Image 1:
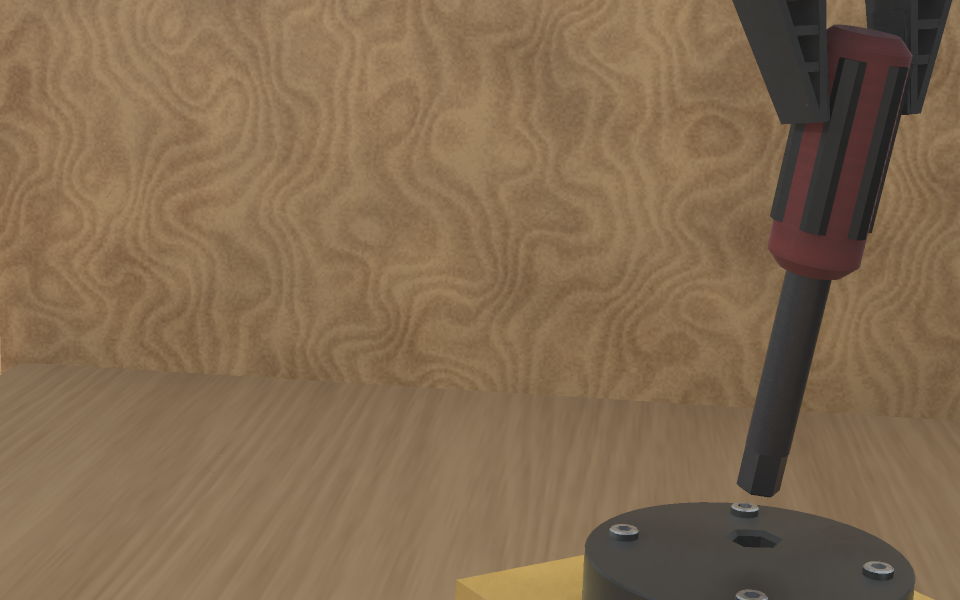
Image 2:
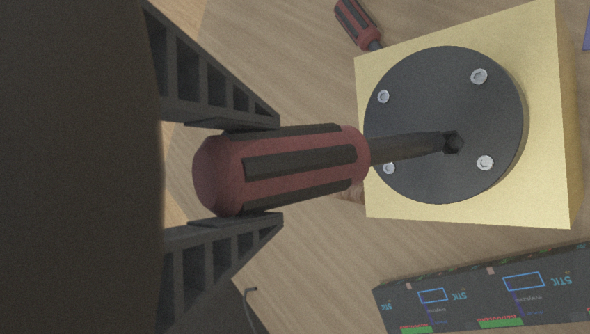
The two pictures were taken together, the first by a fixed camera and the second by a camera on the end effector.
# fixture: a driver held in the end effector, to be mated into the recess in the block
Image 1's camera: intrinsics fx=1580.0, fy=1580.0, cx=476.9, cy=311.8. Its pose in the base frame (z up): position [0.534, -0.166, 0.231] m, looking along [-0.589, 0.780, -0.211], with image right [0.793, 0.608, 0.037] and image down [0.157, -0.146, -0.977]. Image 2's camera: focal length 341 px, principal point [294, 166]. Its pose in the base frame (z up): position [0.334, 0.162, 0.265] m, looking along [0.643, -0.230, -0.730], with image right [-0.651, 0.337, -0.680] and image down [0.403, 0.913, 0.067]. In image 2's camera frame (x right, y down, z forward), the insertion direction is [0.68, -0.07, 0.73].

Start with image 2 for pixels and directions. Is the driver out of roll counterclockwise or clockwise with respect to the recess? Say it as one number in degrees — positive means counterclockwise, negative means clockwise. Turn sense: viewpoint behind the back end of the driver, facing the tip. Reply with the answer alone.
-1
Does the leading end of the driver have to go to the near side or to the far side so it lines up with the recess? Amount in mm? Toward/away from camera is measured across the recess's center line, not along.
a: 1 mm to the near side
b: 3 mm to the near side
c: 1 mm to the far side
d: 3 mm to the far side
a
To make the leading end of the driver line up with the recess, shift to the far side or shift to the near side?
Near side
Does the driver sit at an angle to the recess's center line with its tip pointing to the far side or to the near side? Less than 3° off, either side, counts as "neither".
Near side
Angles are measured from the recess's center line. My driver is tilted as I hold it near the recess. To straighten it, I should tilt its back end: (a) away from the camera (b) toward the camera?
b
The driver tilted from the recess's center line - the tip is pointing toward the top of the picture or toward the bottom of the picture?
Up
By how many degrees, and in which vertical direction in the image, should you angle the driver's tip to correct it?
4° down
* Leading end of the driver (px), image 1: [757, 489]
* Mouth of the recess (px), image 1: [753, 538]
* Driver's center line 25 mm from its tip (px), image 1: [782, 385]
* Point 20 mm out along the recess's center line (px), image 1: [760, 453]
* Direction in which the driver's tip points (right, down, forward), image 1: [-0.16, 0.94, 0.30]
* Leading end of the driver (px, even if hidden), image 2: [435, 141]
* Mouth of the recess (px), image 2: [449, 143]
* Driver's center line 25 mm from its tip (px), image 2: [400, 147]
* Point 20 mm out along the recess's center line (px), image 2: [431, 144]
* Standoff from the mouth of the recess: 12 mm
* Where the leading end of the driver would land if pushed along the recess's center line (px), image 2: [445, 141]
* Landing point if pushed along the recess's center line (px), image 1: [753, 541]
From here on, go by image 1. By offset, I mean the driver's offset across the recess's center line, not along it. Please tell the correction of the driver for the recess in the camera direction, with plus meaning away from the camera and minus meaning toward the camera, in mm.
+2 mm
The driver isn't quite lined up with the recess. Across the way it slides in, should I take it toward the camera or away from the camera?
away
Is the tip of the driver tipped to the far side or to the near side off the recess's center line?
Far side
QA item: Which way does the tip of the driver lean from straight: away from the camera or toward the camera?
The tip leans 4° away from the camera.
